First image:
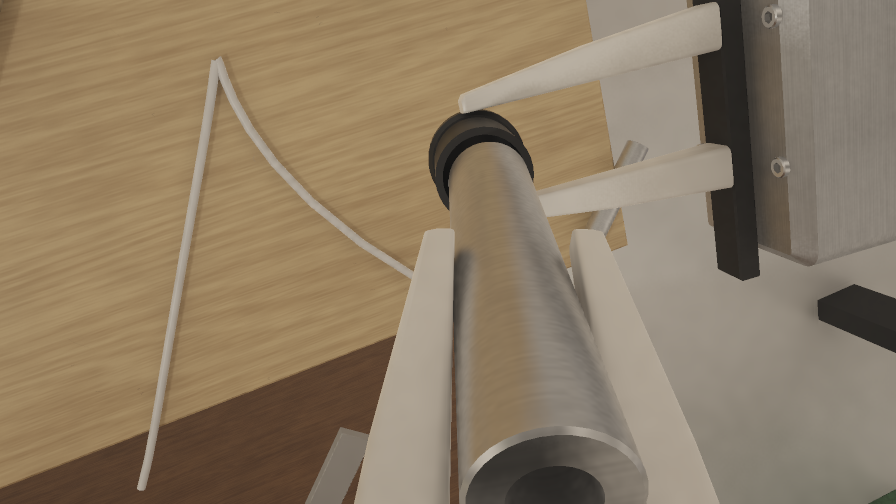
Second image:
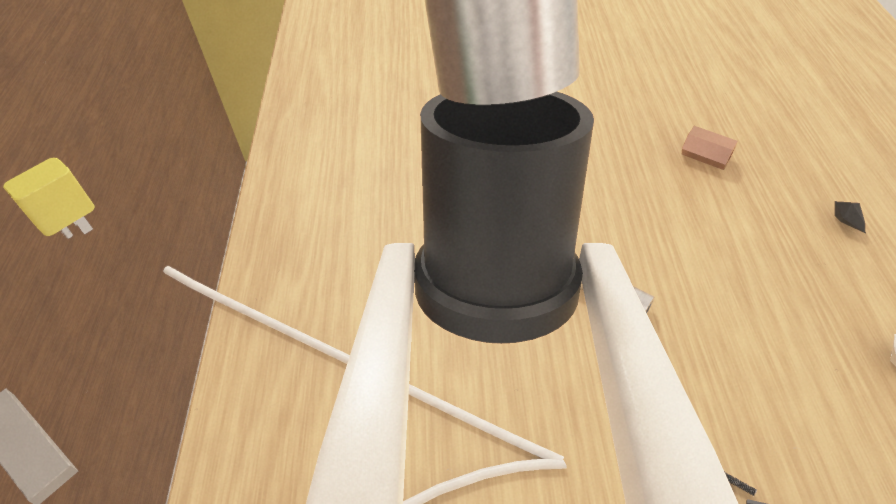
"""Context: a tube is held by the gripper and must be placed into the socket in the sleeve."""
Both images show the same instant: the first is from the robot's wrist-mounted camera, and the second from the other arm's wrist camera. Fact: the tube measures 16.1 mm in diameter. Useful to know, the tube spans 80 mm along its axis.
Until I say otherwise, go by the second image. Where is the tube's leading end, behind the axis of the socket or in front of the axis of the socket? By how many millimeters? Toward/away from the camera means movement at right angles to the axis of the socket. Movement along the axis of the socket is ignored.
0.4 mm in front
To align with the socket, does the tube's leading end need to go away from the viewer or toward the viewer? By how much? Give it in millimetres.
0.4 mm away
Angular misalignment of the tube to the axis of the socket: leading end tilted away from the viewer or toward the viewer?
Toward
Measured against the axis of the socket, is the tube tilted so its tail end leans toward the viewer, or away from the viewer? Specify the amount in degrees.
2° away
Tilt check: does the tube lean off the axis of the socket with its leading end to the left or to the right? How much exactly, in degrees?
9° right
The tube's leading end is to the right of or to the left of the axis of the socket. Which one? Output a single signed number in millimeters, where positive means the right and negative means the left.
-0.1
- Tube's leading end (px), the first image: (488, 180)
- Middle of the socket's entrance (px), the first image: (484, 177)
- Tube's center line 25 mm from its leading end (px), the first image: (499, 232)
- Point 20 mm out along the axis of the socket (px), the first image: (494, 197)
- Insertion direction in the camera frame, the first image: [-0.03, -0.31, 0.95]
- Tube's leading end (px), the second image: (508, 79)
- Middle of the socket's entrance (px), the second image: (506, 113)
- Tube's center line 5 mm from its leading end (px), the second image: (503, 34)
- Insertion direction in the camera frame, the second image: [0.00, 0.81, 0.58]
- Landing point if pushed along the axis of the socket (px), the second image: (505, 115)
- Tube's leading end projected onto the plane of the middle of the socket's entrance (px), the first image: (486, 176)
